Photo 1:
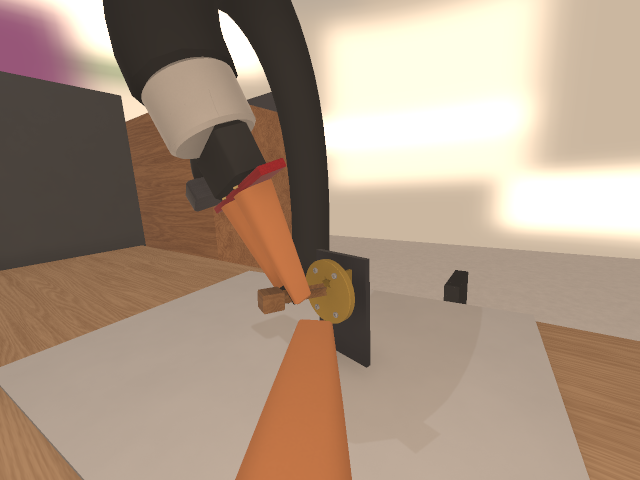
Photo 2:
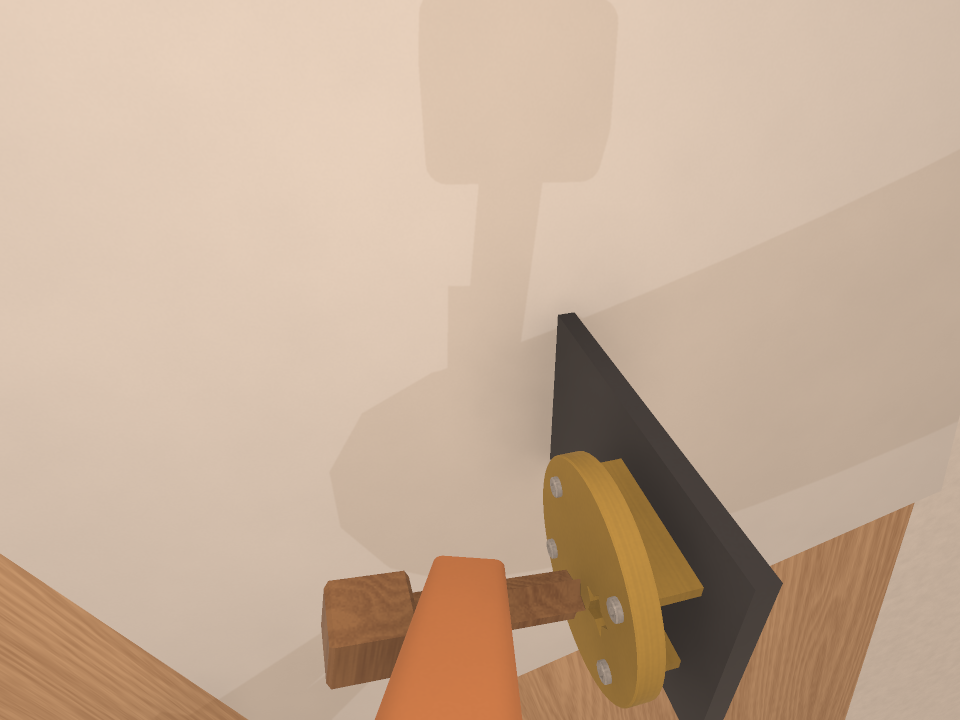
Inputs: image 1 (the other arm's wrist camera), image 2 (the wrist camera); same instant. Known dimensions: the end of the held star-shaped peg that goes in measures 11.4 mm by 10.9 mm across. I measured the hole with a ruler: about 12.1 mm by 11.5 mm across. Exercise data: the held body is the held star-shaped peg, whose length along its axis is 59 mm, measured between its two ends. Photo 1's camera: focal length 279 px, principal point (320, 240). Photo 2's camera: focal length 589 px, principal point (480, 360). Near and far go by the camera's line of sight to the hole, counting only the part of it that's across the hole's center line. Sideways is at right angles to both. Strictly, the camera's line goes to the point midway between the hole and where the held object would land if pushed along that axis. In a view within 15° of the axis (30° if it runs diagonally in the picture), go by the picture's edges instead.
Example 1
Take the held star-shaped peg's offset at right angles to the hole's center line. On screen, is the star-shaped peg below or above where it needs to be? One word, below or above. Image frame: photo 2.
above

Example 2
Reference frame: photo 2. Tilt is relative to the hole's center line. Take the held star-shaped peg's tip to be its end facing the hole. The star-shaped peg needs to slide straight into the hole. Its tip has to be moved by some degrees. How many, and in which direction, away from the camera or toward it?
12 degrees, toward the camera.

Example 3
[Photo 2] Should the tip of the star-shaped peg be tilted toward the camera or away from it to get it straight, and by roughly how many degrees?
Toward the camera, 12°

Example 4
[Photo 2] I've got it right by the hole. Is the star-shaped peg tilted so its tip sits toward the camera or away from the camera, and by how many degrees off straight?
Tip away from the camera, 12°

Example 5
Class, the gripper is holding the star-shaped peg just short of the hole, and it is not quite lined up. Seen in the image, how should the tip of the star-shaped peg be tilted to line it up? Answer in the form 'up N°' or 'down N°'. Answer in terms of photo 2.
up 3°

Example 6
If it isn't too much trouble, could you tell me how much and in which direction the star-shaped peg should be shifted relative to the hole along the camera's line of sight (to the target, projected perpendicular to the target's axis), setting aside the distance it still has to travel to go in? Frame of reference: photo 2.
3.0 mm toward the camera

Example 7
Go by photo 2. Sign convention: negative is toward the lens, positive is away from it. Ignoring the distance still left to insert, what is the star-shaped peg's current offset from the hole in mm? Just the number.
3.0
